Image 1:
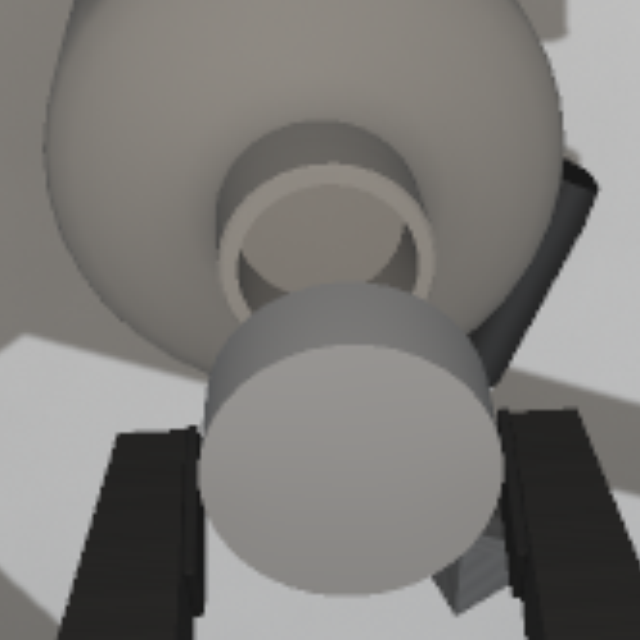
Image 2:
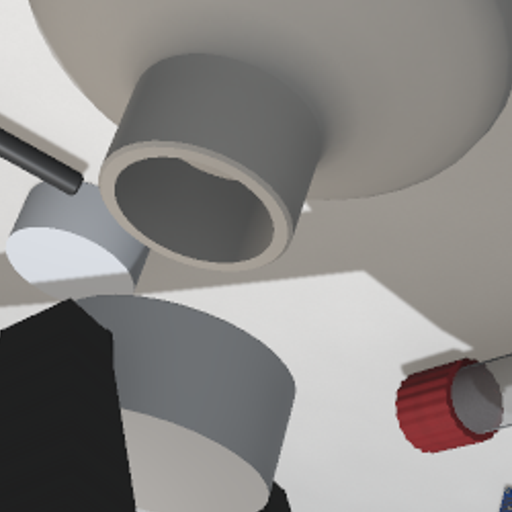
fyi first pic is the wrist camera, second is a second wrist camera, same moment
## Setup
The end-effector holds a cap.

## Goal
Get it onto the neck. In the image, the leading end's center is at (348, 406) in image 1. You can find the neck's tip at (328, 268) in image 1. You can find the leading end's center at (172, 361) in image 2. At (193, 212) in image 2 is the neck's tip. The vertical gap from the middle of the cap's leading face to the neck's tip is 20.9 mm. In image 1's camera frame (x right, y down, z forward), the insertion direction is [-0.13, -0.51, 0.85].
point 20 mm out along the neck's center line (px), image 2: (139, 356)
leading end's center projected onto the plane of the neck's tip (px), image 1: (331, 308)
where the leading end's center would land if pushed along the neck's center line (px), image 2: (227, 208)
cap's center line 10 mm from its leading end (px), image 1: (351, 463)
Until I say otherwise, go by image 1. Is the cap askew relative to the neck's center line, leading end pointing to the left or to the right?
right
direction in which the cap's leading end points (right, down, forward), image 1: [-0.07, -0.52, 0.85]
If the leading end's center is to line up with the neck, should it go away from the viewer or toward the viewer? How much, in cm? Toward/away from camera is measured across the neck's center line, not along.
0.48 cm toward
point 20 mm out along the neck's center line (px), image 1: (344, 359)
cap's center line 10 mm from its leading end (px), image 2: (146, 445)
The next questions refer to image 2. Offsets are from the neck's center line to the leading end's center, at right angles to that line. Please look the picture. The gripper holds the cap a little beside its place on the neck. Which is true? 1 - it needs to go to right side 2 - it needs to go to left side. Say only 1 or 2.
2
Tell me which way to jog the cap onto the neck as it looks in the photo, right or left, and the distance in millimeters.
Left, 3.5 millimeters
